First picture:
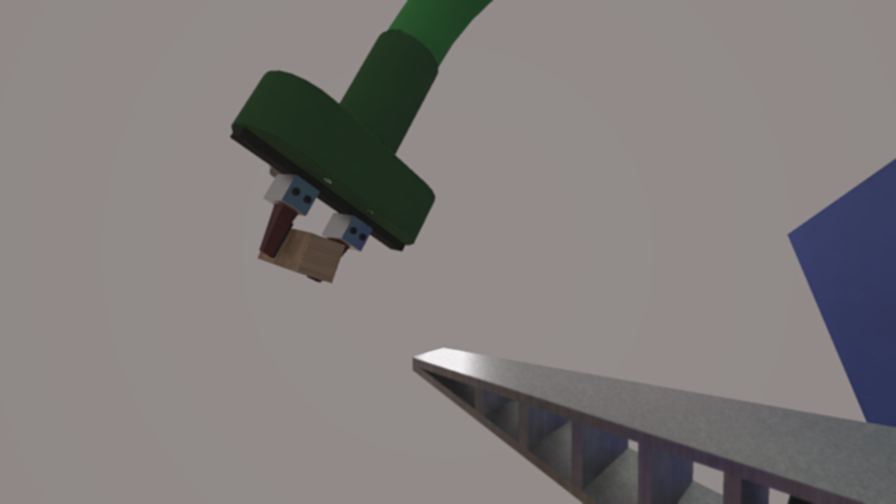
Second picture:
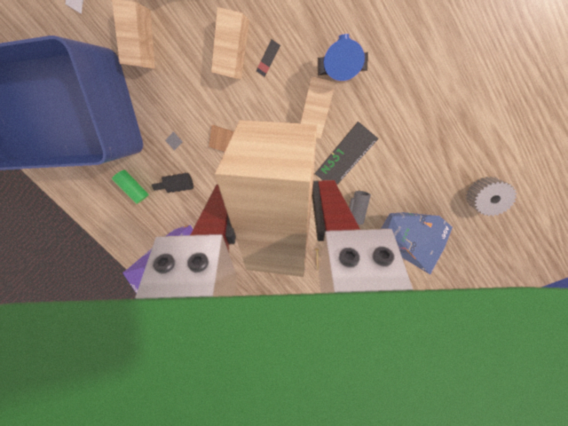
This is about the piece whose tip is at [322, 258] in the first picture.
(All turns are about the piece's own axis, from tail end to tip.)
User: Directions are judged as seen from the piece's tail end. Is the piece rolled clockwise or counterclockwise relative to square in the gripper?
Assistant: Clockwise
